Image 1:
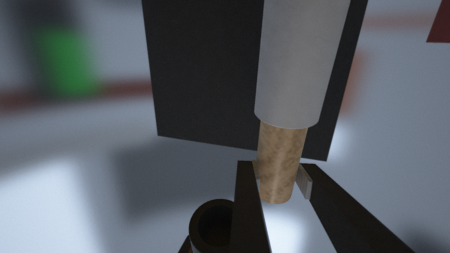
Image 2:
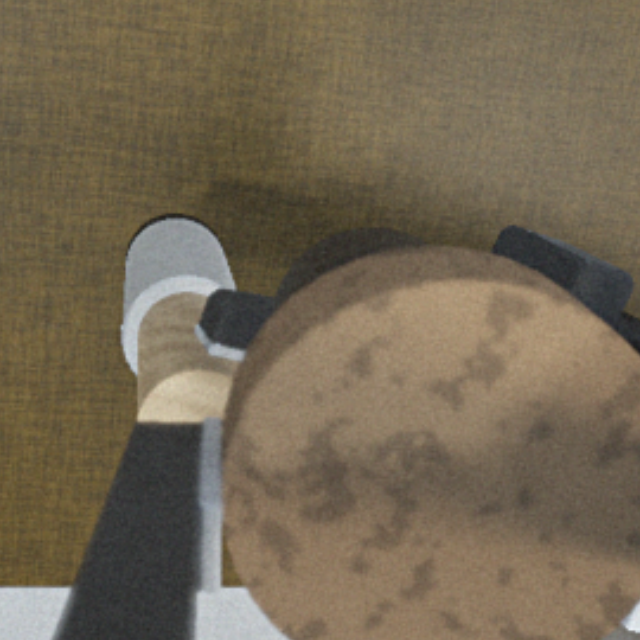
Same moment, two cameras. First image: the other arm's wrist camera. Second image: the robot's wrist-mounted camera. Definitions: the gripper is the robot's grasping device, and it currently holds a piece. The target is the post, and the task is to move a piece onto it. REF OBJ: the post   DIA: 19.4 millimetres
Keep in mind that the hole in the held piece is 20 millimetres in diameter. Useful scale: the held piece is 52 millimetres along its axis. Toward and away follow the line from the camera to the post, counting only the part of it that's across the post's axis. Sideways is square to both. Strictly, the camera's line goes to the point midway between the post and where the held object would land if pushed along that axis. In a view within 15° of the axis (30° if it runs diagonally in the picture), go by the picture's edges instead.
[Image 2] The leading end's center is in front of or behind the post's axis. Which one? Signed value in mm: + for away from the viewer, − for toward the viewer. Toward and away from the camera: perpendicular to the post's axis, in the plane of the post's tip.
-9.4
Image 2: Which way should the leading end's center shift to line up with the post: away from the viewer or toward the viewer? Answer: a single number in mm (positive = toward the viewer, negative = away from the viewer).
-9.4
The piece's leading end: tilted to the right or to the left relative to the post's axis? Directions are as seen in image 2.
Right
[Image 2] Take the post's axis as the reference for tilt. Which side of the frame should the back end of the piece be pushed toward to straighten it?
Right
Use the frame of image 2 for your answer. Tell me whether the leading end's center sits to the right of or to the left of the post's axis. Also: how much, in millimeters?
Right, 29.7 mm
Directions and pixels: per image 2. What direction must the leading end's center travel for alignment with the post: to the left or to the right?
Left
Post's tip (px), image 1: [272, 188]
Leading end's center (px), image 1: [219, 224]
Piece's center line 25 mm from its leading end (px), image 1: [221, 250]
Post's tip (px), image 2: [198, 427]
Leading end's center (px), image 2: [368, 322]
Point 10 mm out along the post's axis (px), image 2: [202, 456]
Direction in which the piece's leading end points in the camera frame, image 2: [0.04, -0.26, 0.96]
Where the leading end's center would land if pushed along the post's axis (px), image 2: [357, 307]
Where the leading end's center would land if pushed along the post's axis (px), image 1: [219, 214]
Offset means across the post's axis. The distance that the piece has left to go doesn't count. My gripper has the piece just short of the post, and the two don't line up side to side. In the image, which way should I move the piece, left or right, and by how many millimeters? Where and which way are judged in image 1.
Right, 23.9 mm
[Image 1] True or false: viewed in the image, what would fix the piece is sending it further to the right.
True
